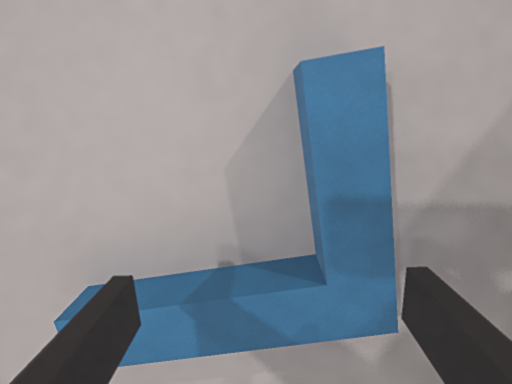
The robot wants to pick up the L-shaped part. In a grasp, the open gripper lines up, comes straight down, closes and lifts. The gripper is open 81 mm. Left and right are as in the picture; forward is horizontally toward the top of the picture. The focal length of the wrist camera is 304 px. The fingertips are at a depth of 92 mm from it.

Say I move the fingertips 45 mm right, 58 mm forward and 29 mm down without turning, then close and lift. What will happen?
It's held firmly, and lifts cleanly.

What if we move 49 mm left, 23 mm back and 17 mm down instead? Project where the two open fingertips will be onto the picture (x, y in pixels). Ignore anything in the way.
[34, 322] and [243, 317]

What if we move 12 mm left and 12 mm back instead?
[103, 333] and [358, 327]
